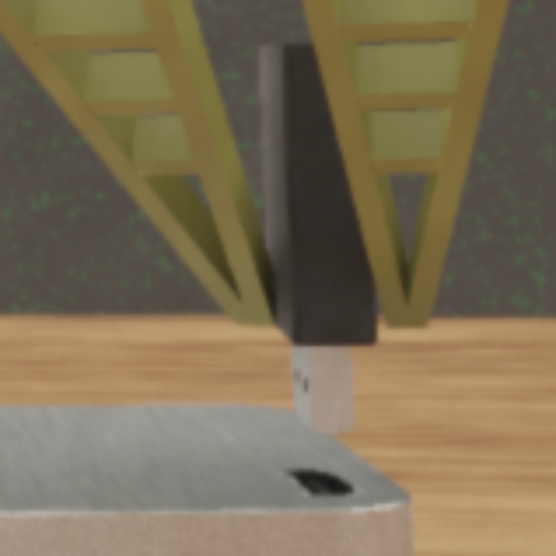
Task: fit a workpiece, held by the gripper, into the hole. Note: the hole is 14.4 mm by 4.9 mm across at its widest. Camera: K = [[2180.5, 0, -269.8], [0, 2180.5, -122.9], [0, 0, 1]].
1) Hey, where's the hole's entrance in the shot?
[321, 482]
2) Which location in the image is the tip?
[325, 422]
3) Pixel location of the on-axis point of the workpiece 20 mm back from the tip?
[317, 228]
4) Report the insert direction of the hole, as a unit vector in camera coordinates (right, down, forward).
[0.02, 1.00, -0.09]
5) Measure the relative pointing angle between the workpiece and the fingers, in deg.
53.2
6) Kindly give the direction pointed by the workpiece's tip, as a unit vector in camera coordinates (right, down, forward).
[0.02, 1.00, -0.08]
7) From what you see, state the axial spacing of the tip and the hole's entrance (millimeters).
6.9
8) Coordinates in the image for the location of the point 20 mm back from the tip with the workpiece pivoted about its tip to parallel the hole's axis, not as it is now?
[316, 228]
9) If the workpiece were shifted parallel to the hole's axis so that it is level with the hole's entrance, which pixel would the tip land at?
[328, 489]
